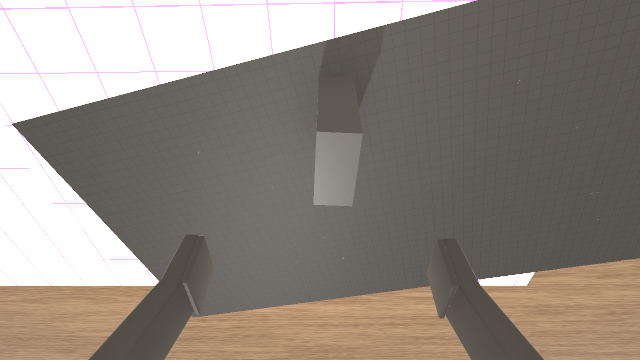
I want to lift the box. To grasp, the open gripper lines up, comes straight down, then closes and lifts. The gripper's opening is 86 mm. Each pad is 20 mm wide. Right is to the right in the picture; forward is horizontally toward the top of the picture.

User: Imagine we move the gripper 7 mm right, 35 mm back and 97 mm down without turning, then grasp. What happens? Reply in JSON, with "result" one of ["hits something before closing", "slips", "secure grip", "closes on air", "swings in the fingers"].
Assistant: {"result": "closes on air"}

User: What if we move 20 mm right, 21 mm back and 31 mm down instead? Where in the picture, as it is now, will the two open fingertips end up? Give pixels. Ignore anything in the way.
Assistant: (274, 230) and (447, 233)

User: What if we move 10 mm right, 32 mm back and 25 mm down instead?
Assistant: (255, 253) and (425, 256)

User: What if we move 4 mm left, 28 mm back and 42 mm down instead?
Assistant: (232, 223) and (393, 225)

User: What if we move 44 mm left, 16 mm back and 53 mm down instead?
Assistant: (160, 192) and (319, 194)

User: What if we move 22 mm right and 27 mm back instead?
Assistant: (273, 292) and (470, 295)

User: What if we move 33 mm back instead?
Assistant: (224, 299) and (416, 302)

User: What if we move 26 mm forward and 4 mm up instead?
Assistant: (190, 212) and (450, 216)

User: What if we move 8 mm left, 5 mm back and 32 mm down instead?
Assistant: (213, 205) and (396, 208)
